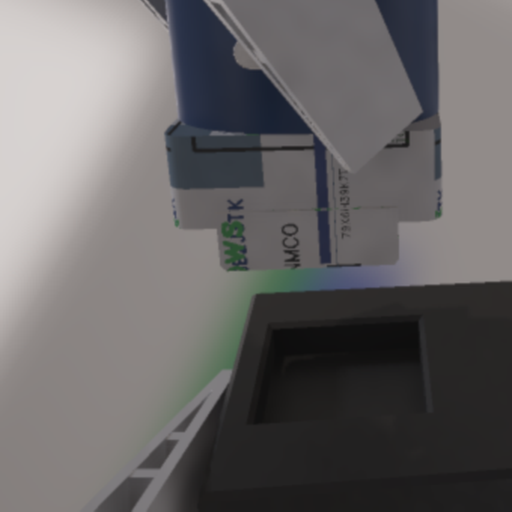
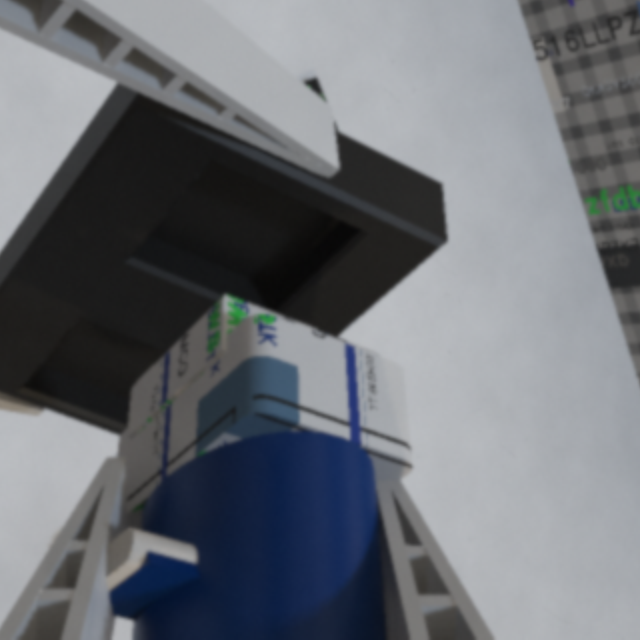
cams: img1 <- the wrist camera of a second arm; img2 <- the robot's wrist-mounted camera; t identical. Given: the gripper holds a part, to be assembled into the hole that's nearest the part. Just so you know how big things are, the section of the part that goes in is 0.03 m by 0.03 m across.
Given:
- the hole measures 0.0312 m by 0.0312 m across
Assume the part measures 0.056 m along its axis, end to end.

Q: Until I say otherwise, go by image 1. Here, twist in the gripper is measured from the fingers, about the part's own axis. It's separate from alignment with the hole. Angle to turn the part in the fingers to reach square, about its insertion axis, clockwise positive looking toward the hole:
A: -31.6°
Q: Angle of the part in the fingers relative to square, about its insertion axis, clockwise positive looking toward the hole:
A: +31.6°
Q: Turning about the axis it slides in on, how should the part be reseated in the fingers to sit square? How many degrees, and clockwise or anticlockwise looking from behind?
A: 31.6 degrees anticlockwise
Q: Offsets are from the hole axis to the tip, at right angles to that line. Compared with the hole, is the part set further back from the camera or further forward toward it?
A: Further back
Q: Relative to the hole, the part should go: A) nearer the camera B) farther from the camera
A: A
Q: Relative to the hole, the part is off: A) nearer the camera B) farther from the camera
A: B
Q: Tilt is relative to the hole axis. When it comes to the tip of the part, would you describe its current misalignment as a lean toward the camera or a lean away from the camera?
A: Toward
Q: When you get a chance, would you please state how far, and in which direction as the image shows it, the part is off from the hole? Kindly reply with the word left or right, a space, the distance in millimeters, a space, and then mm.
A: left 3.4 mm
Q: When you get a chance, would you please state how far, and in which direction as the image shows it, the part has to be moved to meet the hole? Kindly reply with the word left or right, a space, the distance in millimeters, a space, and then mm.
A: right 3.4 mm
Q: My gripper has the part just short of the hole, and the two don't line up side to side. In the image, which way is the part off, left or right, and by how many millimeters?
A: Left, 3.4 mm
